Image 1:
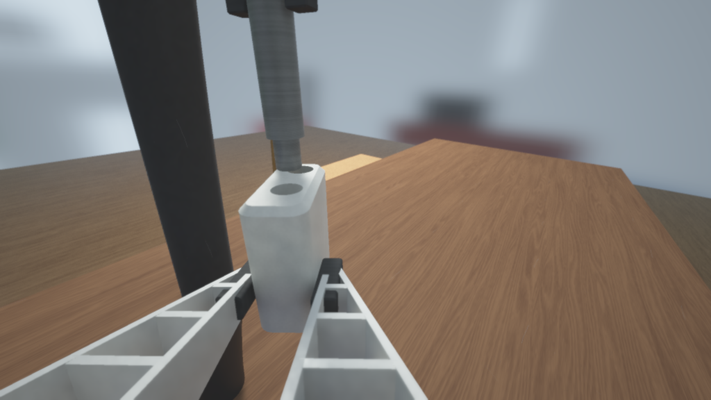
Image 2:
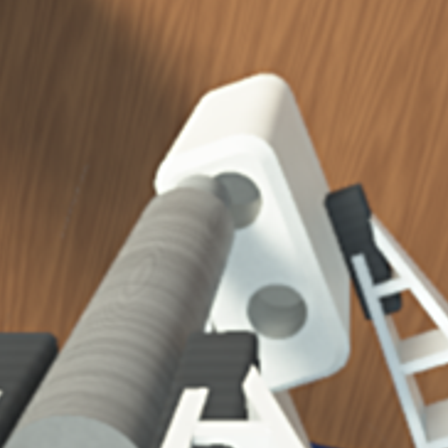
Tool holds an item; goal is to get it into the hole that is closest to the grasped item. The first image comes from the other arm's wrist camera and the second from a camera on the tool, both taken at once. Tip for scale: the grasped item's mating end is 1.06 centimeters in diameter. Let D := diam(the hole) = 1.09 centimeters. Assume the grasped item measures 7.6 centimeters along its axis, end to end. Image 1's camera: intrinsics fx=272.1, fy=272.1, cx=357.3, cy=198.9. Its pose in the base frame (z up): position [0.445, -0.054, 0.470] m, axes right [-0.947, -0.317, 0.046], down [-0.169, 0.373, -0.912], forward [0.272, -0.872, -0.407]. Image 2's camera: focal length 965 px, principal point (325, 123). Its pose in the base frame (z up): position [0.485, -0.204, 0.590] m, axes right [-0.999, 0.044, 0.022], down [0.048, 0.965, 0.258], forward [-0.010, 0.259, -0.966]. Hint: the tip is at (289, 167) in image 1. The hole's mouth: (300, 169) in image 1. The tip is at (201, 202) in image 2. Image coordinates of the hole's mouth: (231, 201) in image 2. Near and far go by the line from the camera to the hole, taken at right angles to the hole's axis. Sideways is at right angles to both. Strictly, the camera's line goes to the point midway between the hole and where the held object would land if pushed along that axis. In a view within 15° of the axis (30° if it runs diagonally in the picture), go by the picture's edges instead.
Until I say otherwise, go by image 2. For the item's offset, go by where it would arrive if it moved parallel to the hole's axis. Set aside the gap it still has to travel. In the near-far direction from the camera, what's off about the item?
It's too far from the camera.
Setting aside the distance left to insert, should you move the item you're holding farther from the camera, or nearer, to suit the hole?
Nearer
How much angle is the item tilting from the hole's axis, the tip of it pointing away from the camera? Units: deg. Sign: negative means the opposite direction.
0
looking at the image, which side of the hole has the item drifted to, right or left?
left
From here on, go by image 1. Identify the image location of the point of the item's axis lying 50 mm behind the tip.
(273, 28)
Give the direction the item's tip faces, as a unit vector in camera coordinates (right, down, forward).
[0.01, 0.92, 0.40]
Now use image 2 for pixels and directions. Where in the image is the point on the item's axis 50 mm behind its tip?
(135, 347)
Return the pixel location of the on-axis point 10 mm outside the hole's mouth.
(223, 222)
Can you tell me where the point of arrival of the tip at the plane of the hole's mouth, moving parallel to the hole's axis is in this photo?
(201, 201)
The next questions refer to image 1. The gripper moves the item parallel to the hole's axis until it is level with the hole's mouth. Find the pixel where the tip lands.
(289, 168)
